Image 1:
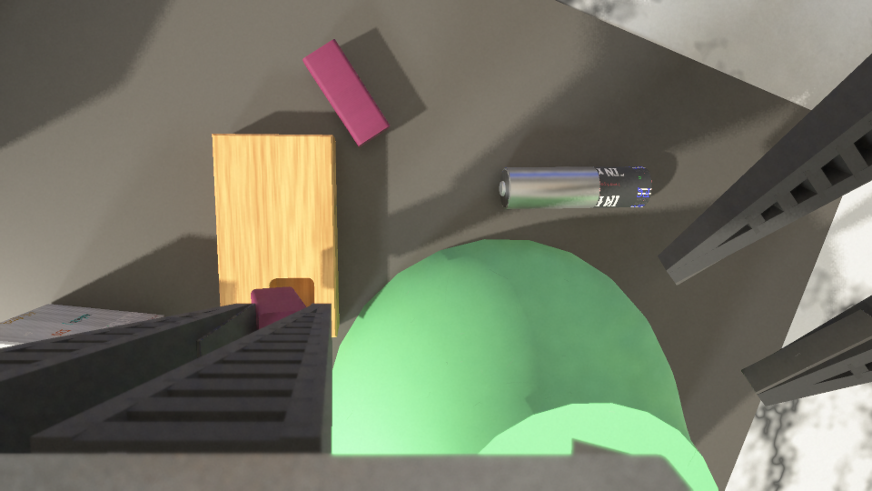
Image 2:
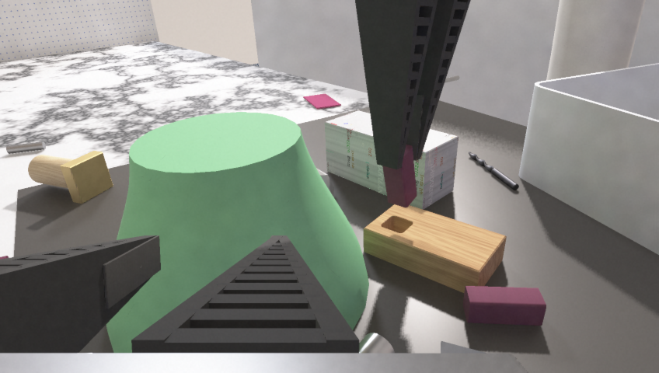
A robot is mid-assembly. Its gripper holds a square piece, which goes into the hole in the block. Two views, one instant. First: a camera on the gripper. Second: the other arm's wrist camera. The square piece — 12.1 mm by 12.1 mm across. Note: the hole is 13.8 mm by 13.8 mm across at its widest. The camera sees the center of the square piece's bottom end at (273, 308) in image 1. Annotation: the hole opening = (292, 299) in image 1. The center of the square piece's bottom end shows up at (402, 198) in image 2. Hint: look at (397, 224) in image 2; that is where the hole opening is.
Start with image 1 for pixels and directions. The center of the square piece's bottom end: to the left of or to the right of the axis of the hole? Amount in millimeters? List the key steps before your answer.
Tip at (273, 308), hole at (292, 299)
Gap along the axis ≈ 14.7 mm
Pushed straight in, it lands at (280, 297)
Its miss has a component of 11.7 px to the left
Scale that way ≈ 3.23 px/mm
Offset = 11.7 / 3.23 = 3.6 mm
Final answer: 3.6 mm left

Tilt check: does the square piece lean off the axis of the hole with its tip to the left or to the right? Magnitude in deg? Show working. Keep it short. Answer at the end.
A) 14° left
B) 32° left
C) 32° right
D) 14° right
Tip at (273, 308)
10 mm back along its center line: (276, 316)
If it were straight, that would be at (267, 316)
The difference has a component of 9.4 px to the right
At about 3.76 px/mm, that's 9.4 / 3.76 = 2.5 mm
Its rear end leans asin(2.5 / 10) = 14° that way, so its tip points to the left
Final answer: A

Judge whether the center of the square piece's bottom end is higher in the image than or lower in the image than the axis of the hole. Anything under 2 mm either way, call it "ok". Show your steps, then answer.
Tip at (273, 308), hole at (292, 299)
Gap along the axis ≈ 14.7 mm
Pushed straight in, it lands at (280, 297)
Its miss has a component of 2.1 px toward the top of the picture
Scale that way ≈ 3.09 px/mm
Offset = 2.1 / 3.09 = 0.7 mm
Final answer: ok
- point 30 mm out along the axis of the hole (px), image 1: (277, 323)
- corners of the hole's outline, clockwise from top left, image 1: (269, 278), (314, 277), (315, 320), (271, 321)
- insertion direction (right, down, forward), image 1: [-0.13, -0.12, 0.99]
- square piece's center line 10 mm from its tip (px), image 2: (400, 183)
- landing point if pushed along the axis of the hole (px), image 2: (401, 221)
